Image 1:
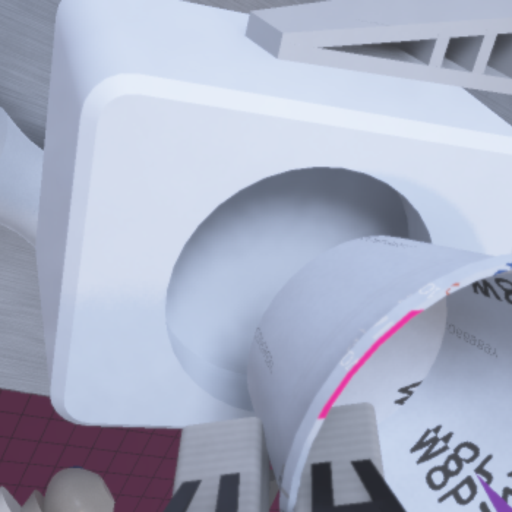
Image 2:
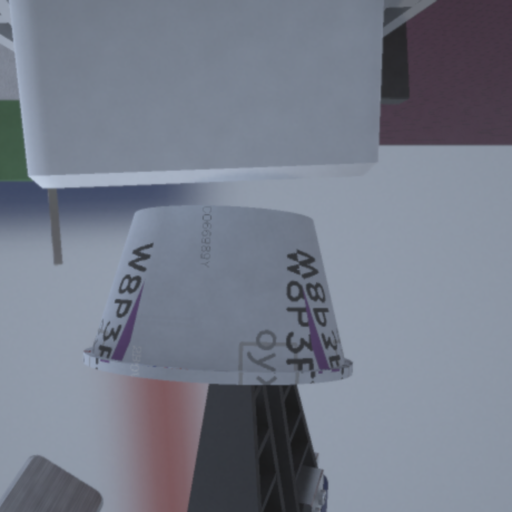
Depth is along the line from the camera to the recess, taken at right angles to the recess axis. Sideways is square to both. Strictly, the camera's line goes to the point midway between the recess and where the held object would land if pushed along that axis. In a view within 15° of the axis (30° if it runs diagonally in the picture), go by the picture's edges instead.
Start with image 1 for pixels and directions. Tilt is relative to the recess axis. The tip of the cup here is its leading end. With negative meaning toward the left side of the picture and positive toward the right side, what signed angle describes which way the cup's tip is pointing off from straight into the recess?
-12°
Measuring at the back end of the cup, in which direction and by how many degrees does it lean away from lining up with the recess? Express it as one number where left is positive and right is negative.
-12°
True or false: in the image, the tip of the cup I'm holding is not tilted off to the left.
False
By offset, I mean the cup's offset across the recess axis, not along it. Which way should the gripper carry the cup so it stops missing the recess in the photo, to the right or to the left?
It should carry it to the left.
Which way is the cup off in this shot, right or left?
It's off to the right.
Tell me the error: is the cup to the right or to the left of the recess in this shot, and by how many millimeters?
To the right, 3 millimeters
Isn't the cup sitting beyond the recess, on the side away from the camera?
Yes
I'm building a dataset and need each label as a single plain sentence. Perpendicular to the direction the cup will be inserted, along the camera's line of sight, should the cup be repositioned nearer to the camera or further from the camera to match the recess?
It should be repositioned nearer to the camera.
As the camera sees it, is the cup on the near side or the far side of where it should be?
the far side
